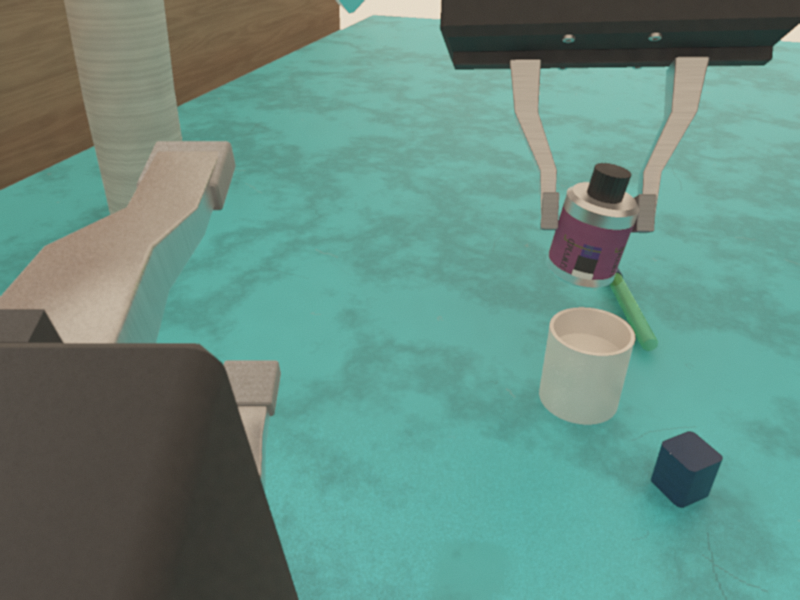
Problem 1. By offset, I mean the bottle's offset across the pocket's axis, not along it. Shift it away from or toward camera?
Toward
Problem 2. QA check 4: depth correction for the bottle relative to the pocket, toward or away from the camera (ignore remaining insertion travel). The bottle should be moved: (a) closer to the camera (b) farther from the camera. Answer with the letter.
a
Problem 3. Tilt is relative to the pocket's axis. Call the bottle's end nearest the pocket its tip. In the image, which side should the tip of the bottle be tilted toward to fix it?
Right
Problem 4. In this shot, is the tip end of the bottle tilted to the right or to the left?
It's tilted to the left.
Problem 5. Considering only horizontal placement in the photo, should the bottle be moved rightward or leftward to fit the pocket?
It should be moved rightward.
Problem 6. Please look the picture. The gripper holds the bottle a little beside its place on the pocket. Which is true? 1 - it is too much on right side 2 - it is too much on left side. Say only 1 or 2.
2
